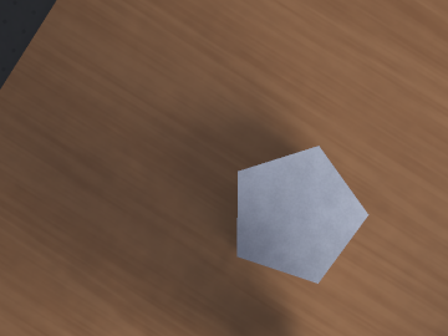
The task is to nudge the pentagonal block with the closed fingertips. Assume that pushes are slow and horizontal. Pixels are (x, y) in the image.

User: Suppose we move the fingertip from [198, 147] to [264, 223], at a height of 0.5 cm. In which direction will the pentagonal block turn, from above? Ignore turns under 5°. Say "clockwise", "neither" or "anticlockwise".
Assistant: anticlockwise
